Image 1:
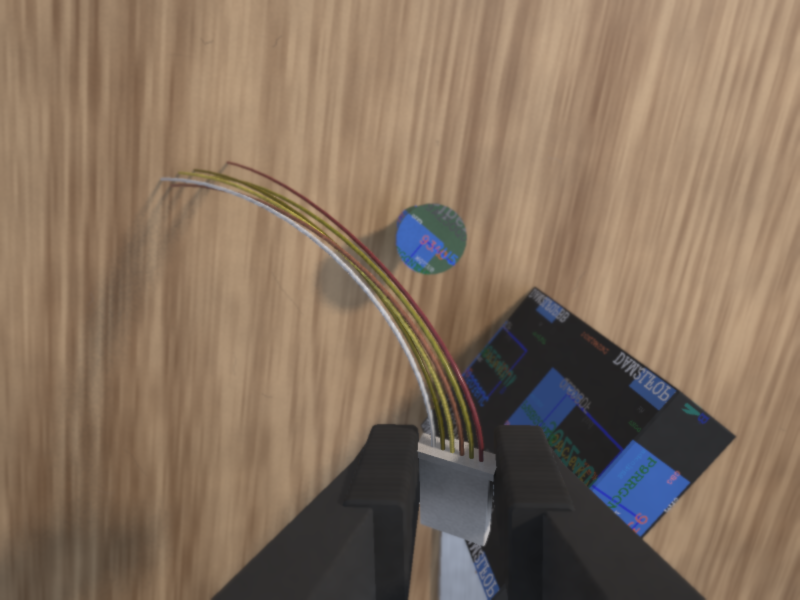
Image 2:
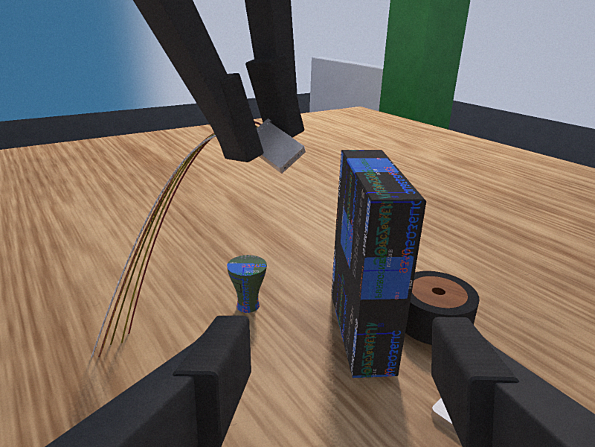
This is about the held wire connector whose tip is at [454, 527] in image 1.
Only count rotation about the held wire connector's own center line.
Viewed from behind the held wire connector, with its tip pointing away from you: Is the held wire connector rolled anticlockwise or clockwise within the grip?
Clockwise
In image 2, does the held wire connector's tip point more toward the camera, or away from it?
Toward
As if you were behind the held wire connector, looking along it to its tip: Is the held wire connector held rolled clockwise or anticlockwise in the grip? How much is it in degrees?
19 degrees clockwise
